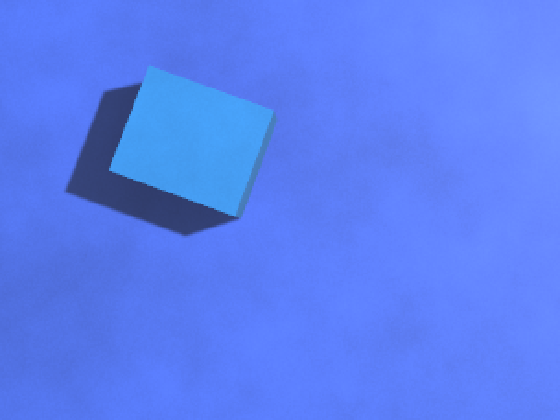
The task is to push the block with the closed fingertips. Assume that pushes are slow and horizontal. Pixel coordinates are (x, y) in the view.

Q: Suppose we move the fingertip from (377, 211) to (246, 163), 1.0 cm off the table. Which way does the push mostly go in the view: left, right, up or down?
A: left

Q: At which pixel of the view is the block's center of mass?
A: (196, 144)

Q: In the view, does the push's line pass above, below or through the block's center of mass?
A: Through it

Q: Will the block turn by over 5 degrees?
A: No.
